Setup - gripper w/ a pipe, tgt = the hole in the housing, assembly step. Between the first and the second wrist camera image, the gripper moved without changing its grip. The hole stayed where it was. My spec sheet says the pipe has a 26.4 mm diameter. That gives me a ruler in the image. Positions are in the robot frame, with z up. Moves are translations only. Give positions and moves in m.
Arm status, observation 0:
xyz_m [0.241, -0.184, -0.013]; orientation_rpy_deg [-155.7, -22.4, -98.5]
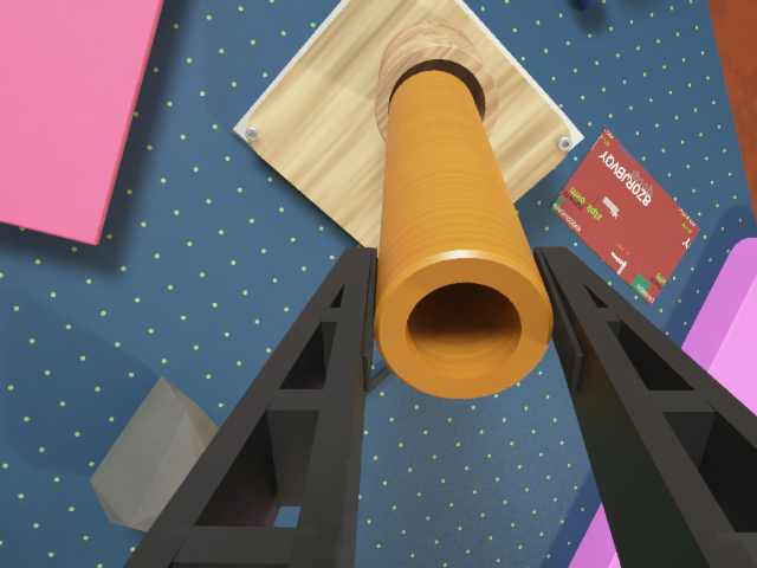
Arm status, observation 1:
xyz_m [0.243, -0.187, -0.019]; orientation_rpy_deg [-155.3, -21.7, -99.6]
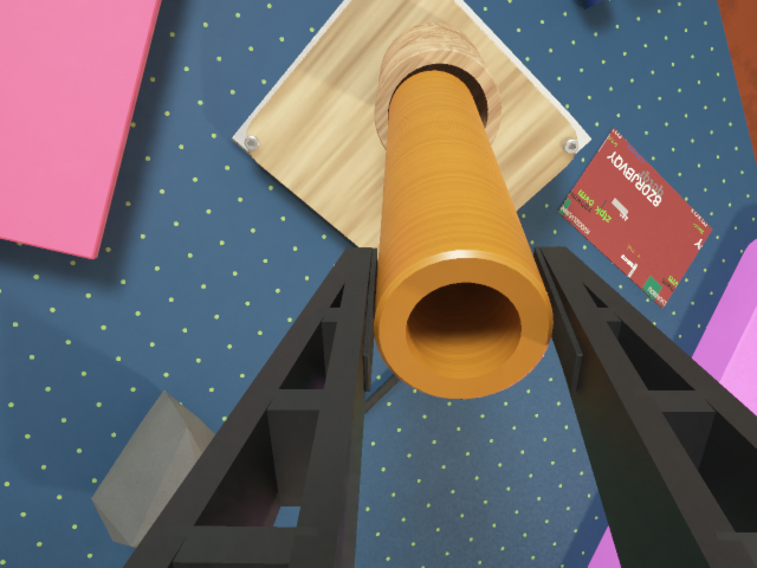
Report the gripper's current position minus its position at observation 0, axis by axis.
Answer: [0.002, -0.003, -0.006]
